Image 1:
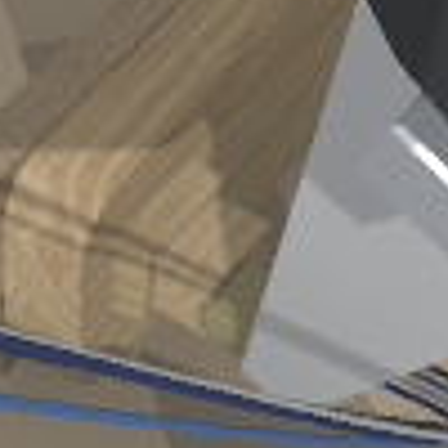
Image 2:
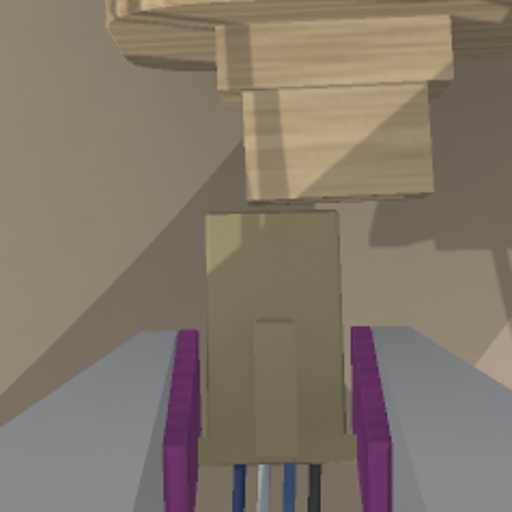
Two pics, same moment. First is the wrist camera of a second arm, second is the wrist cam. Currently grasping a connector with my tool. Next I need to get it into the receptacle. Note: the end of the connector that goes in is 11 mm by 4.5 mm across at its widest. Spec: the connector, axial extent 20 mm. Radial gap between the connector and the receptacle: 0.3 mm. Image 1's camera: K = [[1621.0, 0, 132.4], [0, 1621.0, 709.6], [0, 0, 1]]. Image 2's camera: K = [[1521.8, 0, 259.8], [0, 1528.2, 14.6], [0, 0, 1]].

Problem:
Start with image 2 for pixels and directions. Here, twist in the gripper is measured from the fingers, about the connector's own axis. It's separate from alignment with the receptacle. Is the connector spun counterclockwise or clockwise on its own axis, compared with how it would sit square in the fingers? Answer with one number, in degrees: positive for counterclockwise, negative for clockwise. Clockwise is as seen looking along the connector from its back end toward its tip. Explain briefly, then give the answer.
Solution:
Across its tip, its midline runs from [206, 216] to [337, 213]
Square in the fingers, that would run from [206, 216] to [337, 213]
So it's rolled about 0°
Answer: 0
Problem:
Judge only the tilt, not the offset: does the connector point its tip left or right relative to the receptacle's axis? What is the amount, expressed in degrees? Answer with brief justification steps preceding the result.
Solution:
Tip at [272, 215]
10 mm back along its center line: [274, 336]
If it were straight, that would be at [277, 337]
The difference has a component of 2.2 px left
At about 12.15 px/mm, that's 2.2 / 12.15 = 0.2 mm
Its back end leans asin(0.2 / 10) = 1° that way, so its tip points right
Answer: Right, 1 degree
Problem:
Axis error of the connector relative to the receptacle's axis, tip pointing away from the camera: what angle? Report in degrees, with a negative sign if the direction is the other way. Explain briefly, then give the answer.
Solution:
If it were straight, the connector would be seen about 87° from end-on
It's seen about 79° from end-on
Its back end leans 87 - 79 = 8° towards the camera, so its tip points away from the camera
Answer: 8
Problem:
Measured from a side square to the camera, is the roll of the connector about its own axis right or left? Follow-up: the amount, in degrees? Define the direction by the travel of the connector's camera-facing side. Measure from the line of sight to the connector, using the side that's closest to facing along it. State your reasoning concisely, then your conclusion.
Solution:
Across its tip, its midline runs from [206, 216] to [337, 213]
Square to the camera, that would run from [206, 216] to [337, 213]
So it's rolled about 0°
Answer: 0 degrees
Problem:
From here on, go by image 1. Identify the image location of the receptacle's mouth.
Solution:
[238, 279]
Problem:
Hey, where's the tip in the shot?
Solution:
[225, 298]
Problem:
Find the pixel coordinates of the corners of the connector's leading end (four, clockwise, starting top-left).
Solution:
[246, 262], [247, 287], [203, 335], [202, 310]
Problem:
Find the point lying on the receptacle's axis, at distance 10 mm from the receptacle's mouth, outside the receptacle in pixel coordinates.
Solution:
[300, 311]
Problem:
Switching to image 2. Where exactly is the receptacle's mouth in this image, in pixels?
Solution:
[338, 199]
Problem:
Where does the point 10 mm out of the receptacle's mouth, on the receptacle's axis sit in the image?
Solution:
[344, 319]
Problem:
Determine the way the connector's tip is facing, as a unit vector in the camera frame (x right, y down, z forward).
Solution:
[-0.02, -0.95, 0.32]
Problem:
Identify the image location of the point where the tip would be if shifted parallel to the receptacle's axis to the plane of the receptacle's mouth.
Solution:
[271, 201]
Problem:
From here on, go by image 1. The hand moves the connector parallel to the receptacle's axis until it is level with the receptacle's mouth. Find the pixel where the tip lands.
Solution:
[218, 294]
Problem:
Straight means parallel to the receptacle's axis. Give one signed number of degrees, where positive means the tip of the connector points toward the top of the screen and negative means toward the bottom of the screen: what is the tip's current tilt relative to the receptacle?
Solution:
-4
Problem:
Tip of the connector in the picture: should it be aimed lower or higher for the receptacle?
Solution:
higher
